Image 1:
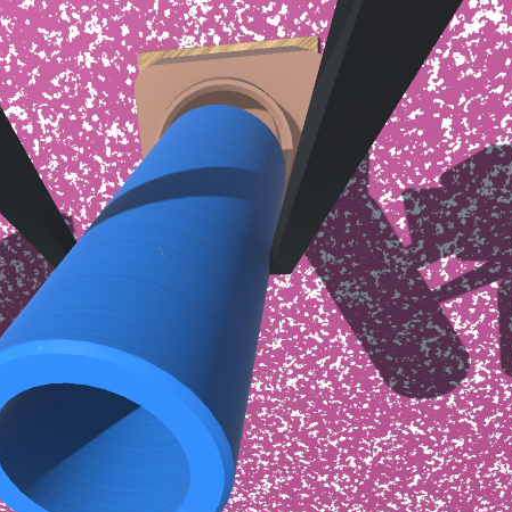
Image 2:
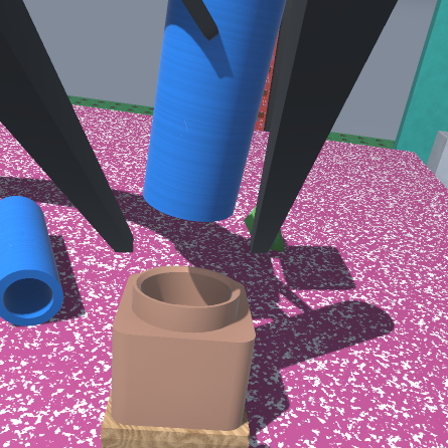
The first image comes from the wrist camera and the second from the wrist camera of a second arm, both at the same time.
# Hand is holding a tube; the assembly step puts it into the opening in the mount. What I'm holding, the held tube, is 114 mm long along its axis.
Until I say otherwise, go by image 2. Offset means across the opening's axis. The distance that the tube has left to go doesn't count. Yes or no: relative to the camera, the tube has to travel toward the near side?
No
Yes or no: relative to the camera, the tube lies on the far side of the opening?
No
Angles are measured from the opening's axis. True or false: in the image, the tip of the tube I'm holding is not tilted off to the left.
False
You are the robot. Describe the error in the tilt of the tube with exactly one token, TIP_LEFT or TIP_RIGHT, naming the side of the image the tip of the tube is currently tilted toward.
TIP_LEFT
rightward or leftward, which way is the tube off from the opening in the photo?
leftward
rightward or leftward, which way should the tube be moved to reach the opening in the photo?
rightward
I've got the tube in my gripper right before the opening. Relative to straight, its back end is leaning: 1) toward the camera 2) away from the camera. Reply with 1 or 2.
1
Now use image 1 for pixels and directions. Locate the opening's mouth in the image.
(223, 154)
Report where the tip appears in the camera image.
(219, 173)
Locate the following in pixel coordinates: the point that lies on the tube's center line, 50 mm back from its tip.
(185, 249)
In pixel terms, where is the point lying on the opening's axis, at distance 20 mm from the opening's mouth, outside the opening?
(224, 167)
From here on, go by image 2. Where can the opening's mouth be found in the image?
(187, 284)
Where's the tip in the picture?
(189, 200)
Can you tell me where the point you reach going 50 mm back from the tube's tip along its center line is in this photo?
(213, 69)
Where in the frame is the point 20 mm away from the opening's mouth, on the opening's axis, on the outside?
(190, 241)
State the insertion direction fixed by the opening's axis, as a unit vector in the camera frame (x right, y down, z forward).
[-0.10, 0.91, 0.41]
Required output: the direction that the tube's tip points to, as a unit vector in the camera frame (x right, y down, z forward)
[-0.20, 0.81, 0.55]
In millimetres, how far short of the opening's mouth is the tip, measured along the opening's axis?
38 mm
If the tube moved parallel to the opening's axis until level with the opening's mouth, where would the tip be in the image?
(182, 285)
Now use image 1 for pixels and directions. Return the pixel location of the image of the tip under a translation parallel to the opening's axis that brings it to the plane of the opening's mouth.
(218, 148)
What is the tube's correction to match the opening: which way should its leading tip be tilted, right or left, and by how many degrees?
Left, 9 degrees
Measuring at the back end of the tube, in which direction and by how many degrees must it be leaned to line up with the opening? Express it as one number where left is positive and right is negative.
-9°
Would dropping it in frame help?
Yes
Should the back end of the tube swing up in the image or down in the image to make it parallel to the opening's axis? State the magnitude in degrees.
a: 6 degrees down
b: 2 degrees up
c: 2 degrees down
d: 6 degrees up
d
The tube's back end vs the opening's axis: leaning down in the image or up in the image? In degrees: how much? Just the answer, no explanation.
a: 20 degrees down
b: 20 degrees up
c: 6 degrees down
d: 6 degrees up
c
